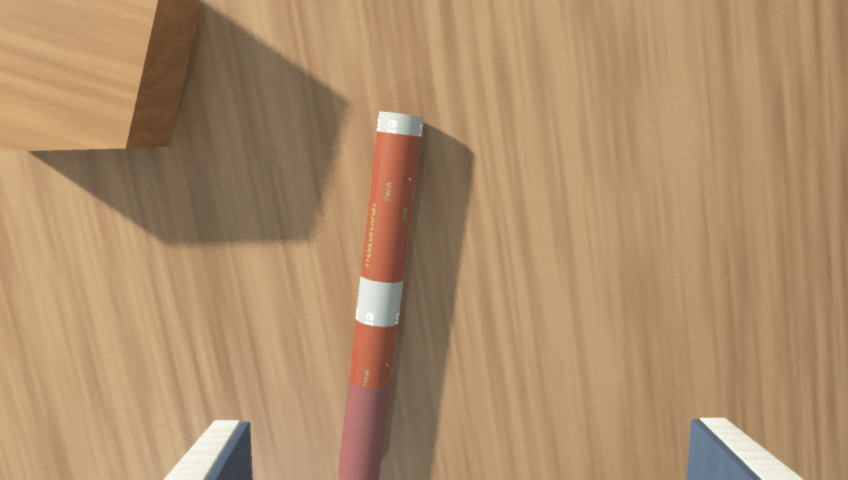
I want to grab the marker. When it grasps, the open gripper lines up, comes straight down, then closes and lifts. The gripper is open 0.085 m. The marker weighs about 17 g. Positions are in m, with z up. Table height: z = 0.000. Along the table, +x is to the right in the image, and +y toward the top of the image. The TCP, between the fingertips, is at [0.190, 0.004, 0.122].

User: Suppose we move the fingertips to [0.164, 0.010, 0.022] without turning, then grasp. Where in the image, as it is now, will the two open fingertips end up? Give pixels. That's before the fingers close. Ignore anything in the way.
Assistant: [251, 306] and [493, 306]

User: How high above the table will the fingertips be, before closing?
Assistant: 0.022 m

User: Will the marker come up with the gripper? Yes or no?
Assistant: No

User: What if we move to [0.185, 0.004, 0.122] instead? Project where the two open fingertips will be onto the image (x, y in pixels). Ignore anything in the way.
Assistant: [227, 472] and [661, 469]

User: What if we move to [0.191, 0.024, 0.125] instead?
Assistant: [250, 383] and [705, 381]
